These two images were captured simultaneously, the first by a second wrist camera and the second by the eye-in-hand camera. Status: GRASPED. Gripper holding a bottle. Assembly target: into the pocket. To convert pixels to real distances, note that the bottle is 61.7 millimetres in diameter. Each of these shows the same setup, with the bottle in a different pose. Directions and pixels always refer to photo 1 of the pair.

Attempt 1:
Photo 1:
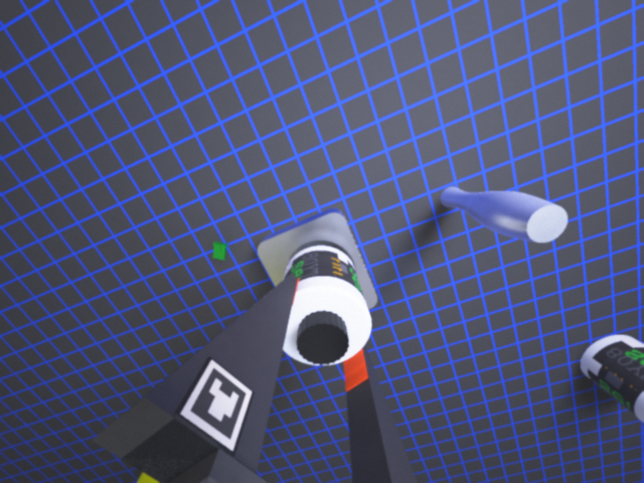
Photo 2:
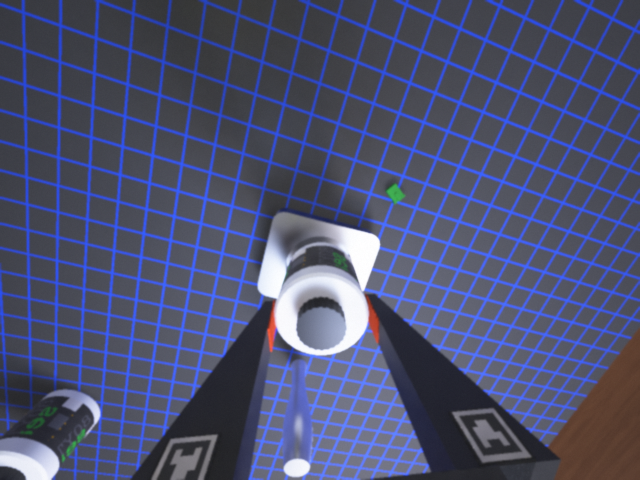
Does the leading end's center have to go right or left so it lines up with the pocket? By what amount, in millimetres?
0.1 mm right
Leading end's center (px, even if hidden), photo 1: (320,277)

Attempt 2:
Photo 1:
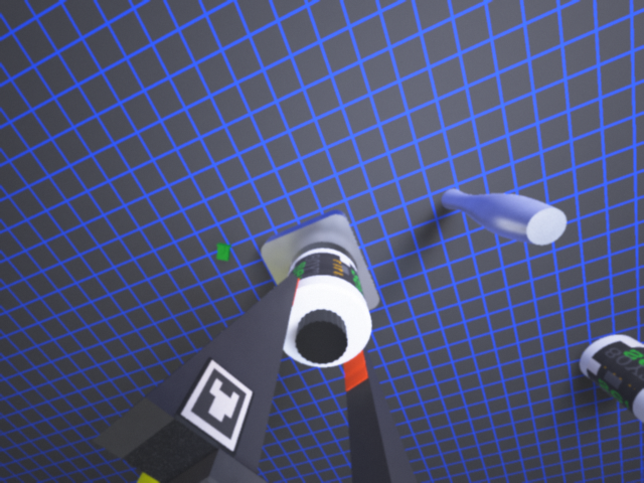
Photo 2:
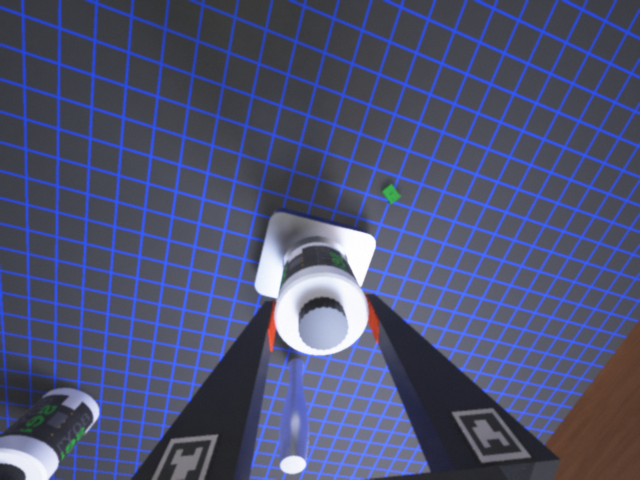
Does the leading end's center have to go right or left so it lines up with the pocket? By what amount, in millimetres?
0.0 mm
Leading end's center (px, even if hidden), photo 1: (323,281)

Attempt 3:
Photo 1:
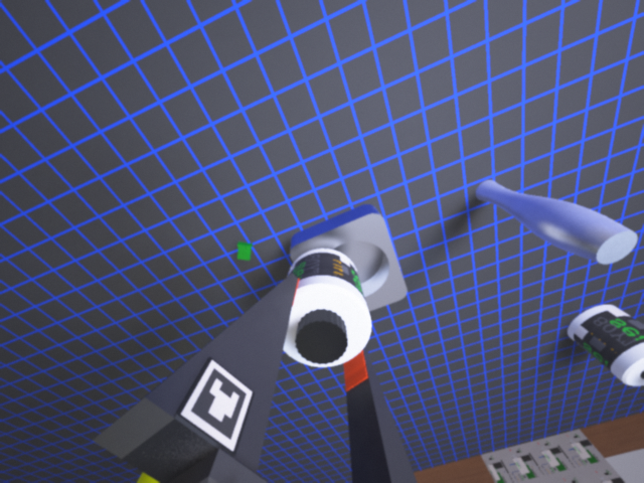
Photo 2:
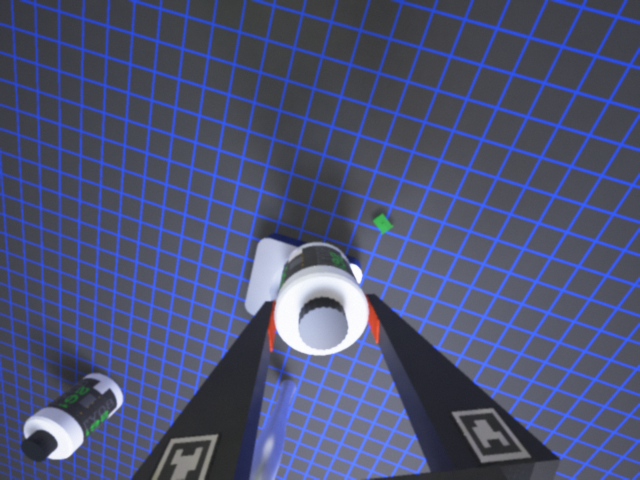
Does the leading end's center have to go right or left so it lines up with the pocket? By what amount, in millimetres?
28.9 mm right
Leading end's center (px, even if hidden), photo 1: (323,281)
